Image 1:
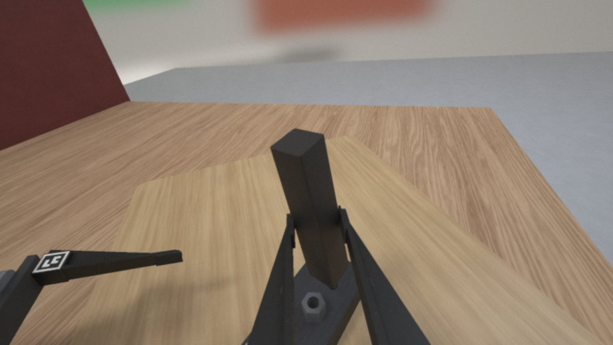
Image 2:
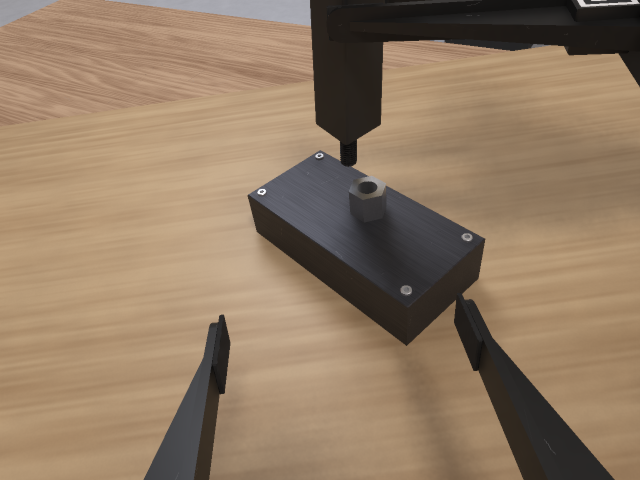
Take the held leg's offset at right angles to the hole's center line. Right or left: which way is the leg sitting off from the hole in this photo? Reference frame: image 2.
left
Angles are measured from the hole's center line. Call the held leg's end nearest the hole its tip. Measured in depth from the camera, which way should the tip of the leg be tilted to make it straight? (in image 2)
Toward the camera
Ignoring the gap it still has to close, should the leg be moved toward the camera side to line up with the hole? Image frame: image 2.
Yes
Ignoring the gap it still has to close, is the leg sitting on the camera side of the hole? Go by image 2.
No
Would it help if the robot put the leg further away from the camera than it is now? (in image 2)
No
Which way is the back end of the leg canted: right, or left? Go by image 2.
It's canted right.
